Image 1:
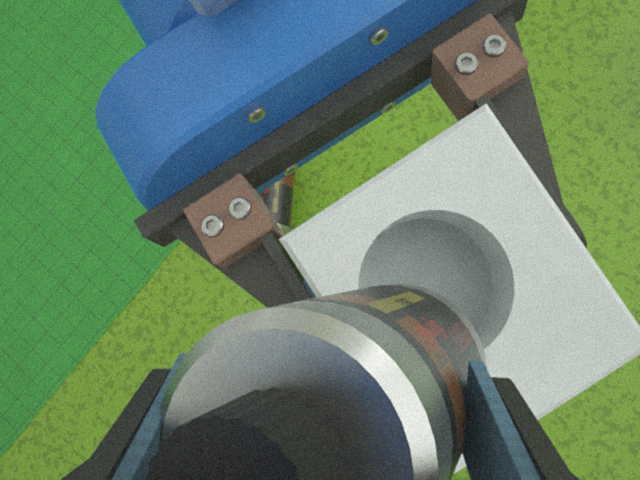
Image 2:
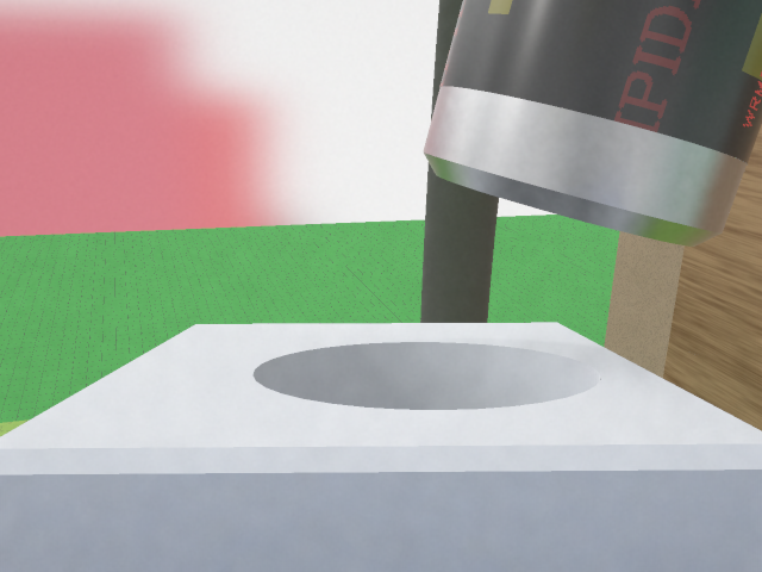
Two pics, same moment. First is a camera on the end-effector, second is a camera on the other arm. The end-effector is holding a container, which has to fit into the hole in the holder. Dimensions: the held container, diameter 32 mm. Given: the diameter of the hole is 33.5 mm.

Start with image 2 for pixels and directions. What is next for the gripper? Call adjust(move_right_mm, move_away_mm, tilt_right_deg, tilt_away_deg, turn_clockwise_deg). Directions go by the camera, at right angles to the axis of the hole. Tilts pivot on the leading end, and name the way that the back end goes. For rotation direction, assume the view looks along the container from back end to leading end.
adjust(-13.8, -10.1, -16, 5, 0)
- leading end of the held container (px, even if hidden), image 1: [401, 366]
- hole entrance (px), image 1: [435, 287]
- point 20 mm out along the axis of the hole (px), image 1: [449, 289]
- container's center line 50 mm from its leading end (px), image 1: [310, 440]
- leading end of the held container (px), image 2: [561, 208]
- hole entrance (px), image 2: [424, 368]
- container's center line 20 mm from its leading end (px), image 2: [620, 19]
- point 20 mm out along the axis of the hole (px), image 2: [424, 164]
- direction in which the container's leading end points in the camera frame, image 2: [-0.25, 0.95, 0.20]
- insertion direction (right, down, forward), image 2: [0.00, 1.00, 0.08]
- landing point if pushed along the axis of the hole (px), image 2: [559, 354]
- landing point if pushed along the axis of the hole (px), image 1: [396, 356]
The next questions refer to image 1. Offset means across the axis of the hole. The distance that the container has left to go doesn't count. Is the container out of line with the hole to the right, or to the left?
left
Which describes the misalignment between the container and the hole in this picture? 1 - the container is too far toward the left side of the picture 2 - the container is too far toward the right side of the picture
1
